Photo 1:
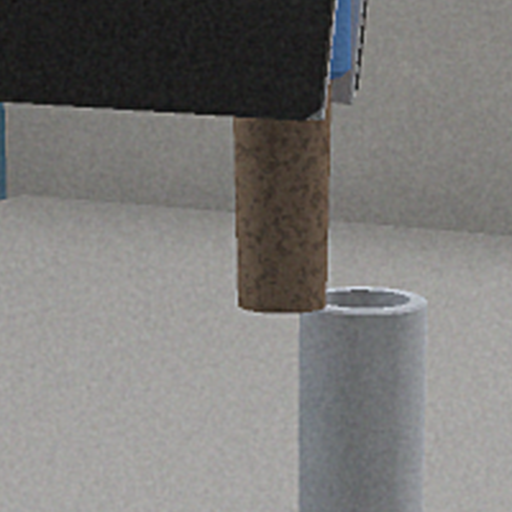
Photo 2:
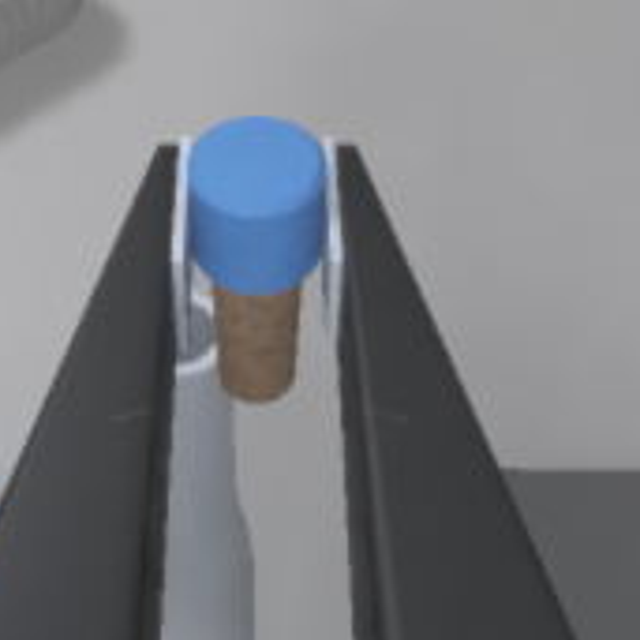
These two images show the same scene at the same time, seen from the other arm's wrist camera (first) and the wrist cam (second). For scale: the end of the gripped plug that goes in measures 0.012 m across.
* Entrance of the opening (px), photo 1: [363, 298]
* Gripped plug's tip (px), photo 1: [282, 304]
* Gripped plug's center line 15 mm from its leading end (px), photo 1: [282, 187]
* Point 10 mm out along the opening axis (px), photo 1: [364, 224]
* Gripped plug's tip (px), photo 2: [256, 372]
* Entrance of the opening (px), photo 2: [175, 331]
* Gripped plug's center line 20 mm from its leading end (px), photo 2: [256, 290]
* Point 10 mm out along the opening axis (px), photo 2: [171, 291]
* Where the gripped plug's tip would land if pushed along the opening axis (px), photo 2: [256, 376]
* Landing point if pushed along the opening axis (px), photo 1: [282, 314]

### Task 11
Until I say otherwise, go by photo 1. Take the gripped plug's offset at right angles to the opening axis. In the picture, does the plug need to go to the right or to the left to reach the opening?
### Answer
It needs to go to the right.

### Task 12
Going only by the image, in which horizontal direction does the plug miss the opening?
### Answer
Leftward

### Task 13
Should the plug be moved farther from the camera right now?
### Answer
Yes
